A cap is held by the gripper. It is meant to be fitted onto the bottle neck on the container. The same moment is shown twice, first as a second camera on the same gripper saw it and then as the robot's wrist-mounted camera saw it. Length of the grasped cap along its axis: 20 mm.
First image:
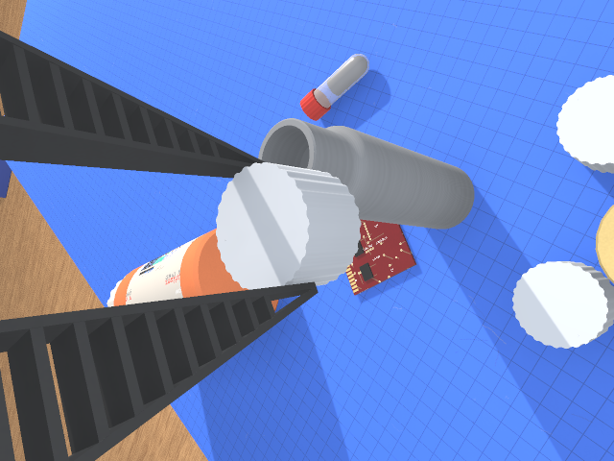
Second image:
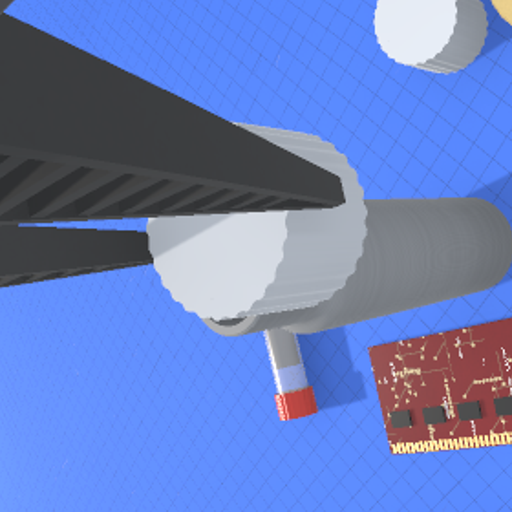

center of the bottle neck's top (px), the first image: [284, 159]
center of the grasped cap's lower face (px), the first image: [312, 228]
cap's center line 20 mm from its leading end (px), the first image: [259, 228]
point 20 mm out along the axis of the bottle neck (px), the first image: [231, 146]
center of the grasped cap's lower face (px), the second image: [293, 220]
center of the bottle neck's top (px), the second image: [222, 277]
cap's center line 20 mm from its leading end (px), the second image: [211, 220]
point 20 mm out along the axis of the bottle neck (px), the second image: [142, 286]
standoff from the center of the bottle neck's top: 5 mm
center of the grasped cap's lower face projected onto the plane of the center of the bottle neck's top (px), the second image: [310, 219]
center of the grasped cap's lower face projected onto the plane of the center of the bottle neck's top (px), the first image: [323, 229]
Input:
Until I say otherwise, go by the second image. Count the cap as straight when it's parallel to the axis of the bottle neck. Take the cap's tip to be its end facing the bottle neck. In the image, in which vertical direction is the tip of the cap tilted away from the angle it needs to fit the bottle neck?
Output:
Down
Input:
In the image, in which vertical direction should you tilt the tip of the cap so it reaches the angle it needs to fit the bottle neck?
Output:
Up
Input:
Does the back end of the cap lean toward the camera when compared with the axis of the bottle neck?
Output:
yes
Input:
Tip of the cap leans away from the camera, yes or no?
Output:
Yes
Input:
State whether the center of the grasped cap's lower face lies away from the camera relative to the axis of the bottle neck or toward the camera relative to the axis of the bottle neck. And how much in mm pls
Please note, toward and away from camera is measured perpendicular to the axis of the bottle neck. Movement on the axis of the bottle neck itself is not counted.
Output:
toward, 25 mm
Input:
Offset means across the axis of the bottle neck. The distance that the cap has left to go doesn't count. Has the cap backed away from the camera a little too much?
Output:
No
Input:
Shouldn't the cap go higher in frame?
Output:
No
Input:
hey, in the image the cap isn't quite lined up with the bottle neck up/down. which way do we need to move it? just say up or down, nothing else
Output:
down
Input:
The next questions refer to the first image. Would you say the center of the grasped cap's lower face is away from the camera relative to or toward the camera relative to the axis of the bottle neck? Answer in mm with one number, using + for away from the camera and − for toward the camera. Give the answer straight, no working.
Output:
-20
